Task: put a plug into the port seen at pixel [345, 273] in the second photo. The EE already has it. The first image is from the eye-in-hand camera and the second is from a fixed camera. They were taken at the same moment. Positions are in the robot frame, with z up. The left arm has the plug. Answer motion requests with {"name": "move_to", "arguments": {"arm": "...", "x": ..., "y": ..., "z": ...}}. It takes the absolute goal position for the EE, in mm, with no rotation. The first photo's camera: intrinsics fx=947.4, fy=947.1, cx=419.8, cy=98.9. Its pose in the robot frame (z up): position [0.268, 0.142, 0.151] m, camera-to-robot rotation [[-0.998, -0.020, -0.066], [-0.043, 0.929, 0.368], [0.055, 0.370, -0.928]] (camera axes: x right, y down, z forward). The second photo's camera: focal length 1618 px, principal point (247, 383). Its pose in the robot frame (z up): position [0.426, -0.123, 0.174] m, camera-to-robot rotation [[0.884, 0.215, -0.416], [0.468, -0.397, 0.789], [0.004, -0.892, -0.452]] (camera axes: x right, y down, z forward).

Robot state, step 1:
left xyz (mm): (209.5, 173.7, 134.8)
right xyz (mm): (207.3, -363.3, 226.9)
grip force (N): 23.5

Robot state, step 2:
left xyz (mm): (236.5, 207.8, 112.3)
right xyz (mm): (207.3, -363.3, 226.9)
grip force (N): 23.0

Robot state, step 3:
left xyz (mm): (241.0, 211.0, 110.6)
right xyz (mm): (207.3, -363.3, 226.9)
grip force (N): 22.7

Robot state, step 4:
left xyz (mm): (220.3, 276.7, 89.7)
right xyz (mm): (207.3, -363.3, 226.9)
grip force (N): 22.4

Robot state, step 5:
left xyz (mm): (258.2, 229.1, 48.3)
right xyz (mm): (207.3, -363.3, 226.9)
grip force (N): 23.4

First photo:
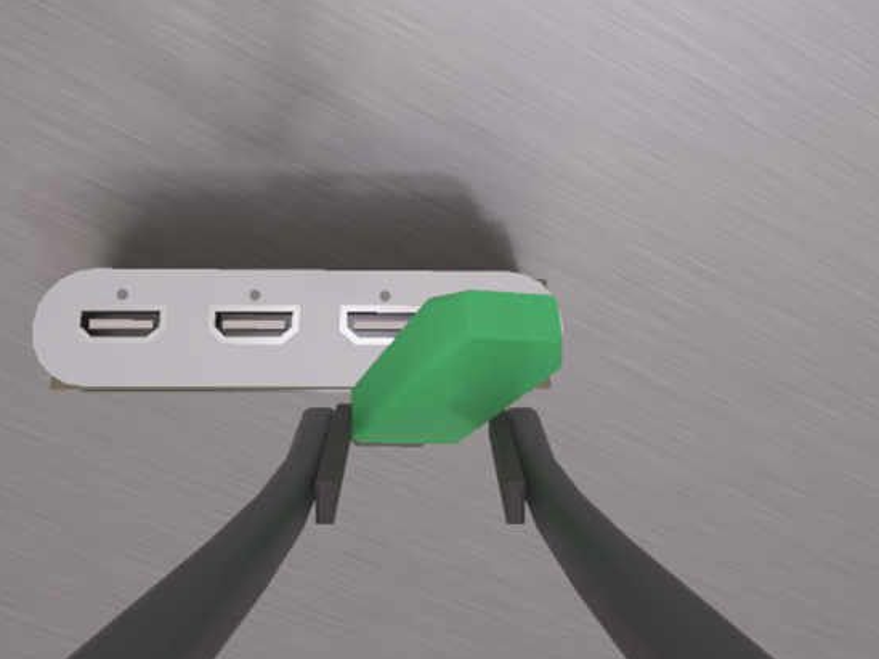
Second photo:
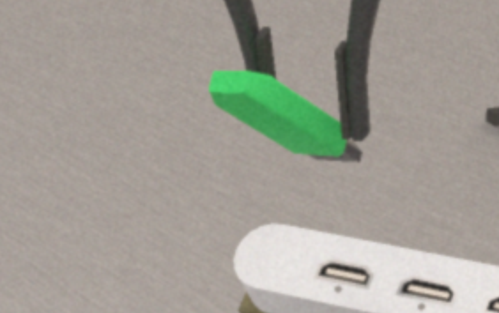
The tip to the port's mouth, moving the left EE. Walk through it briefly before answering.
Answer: Now at (258.2, 229.1, 48.3)
Move by (-0.4, 6.4, -35.8)
x: 258.2 - 0.4 = 257.8
y: 229.1 + 6.4 = 235.5
z: 48.3 - 35.8 = 12.5
=> {"name": "move_to", "arguments": {"arm": "left", "x": 257.8, "y": 235.5, "z": 12.5}}

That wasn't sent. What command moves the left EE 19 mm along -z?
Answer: {"name": "move_to", "arguments": {"arm": "left", "x": 258.2, "y": 229.1, "z": 29.3}}

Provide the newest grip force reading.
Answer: 23.4 N
